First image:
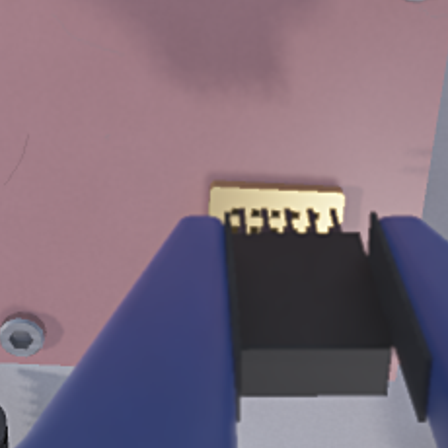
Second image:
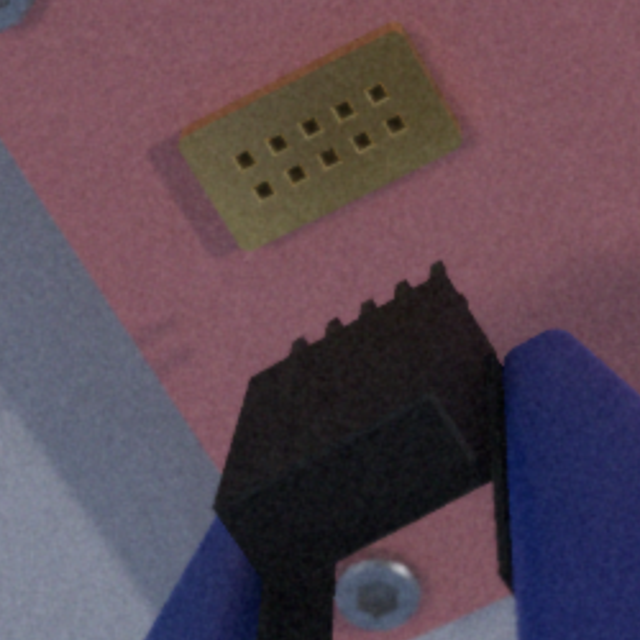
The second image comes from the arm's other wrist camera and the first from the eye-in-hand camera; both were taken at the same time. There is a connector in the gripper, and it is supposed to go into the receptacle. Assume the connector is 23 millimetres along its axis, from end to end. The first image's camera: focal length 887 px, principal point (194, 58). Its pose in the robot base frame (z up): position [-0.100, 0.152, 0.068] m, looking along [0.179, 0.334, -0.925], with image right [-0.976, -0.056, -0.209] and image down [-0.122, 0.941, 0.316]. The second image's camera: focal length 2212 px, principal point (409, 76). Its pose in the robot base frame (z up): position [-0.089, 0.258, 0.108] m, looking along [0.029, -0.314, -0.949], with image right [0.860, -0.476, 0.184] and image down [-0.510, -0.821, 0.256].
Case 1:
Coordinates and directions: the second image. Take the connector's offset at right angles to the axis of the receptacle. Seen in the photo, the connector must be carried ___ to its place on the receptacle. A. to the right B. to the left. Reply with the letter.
B
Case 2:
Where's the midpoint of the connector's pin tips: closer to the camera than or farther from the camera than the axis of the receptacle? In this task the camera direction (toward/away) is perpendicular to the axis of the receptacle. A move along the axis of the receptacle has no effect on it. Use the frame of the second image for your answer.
Farther
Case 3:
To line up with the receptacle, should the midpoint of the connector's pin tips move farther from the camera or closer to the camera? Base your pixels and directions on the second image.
Closer
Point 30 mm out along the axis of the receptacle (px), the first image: (301, 380)
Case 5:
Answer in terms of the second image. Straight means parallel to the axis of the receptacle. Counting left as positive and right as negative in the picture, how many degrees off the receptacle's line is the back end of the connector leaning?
3°
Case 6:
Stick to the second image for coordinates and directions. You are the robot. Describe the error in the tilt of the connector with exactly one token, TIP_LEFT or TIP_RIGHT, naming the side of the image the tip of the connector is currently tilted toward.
TIP_RIGHT
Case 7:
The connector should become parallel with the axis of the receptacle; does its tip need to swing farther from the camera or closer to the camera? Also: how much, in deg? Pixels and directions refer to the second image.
4 deg closer
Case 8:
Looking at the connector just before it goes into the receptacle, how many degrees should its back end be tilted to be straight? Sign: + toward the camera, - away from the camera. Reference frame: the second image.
-4°
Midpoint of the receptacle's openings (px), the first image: (274, 223)
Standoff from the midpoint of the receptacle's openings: 12.9 mm
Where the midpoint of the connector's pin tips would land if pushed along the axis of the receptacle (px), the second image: (382, 234)
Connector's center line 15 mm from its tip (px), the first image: (302, 309)
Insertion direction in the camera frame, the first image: [0.00, -0.33, 0.94]
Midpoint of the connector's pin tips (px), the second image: (380, 321)
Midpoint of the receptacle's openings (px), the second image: (320, 143)
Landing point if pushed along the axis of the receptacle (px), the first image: (276, 167)
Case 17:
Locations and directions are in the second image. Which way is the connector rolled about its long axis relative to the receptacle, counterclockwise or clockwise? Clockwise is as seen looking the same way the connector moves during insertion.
Counterclockwise
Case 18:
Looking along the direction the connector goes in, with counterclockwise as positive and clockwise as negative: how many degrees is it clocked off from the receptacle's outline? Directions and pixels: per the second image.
3°
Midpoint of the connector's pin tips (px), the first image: (286, 219)
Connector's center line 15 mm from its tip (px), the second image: (362, 426)
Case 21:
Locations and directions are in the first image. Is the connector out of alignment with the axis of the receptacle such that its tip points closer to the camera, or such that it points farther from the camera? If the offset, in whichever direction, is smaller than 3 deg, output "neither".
Closer
